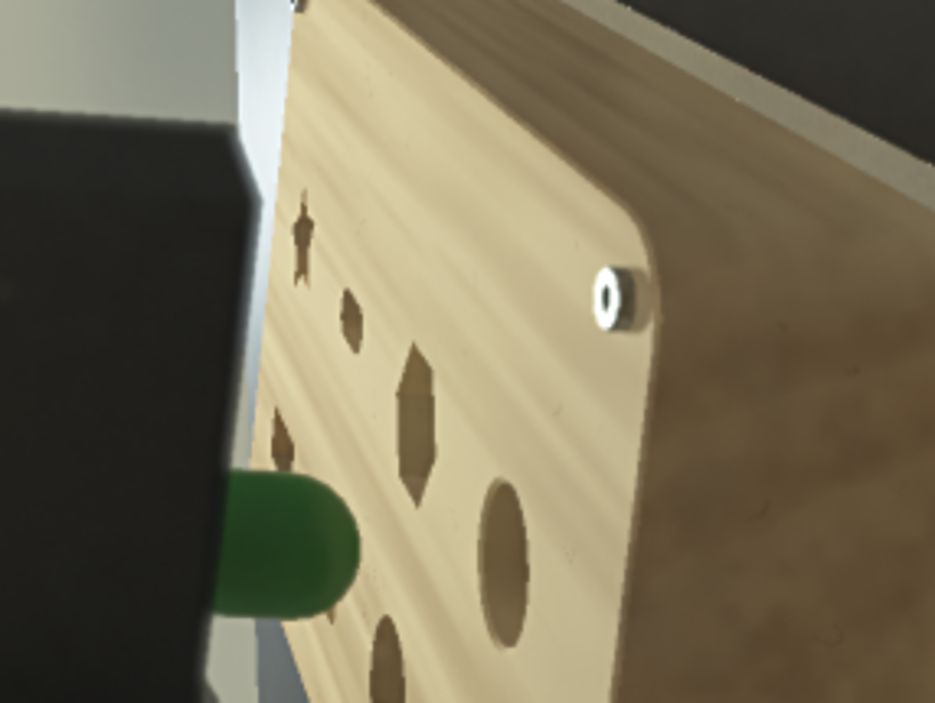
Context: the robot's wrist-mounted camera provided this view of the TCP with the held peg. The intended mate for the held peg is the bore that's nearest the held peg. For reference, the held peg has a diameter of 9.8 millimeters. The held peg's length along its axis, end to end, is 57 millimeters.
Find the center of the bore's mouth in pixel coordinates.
(502,563)
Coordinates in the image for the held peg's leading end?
(358,549)
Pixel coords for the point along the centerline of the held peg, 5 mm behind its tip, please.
(286,545)
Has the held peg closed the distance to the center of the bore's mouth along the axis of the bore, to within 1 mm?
No
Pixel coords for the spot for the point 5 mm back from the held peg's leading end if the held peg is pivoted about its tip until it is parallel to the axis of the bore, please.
(286,545)
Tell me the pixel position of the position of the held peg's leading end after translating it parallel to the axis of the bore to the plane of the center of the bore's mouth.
(531,559)
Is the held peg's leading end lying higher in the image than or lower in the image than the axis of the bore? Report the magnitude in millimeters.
Higher, 0.4 mm
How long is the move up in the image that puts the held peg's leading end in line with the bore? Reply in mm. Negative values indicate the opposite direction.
-0.4
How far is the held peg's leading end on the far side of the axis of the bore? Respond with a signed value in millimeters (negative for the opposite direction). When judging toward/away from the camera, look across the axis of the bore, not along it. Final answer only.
-6.7
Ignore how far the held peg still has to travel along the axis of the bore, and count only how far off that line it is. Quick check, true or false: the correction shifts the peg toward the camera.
False
